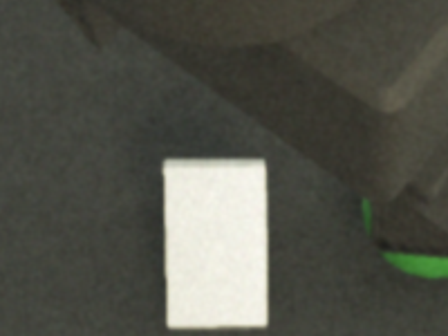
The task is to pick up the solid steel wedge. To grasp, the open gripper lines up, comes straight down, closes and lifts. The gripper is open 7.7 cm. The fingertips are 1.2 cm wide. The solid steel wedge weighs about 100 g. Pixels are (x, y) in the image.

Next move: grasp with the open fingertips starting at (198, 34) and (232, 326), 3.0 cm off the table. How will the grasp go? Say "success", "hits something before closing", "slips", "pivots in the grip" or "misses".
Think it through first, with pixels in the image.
Way in: clear.
Between the pads: nothing. They close 0.5 cm short of it.
Answer: misses
